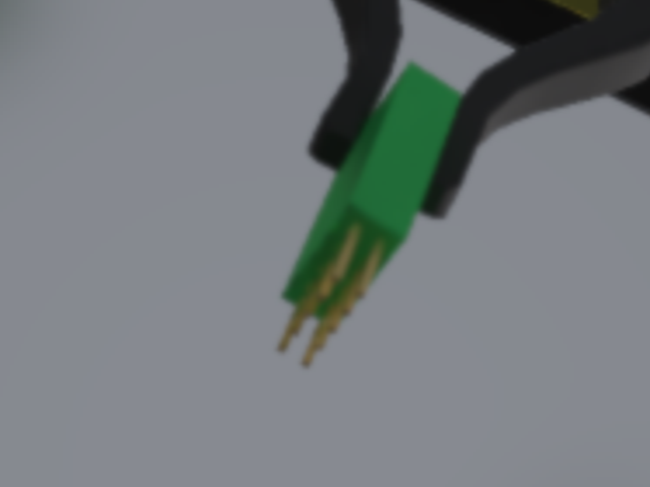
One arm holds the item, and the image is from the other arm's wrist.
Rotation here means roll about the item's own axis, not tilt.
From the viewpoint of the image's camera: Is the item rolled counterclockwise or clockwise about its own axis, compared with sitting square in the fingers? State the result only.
clockwise
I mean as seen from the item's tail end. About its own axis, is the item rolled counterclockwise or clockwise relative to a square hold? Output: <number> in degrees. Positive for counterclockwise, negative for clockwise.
+9
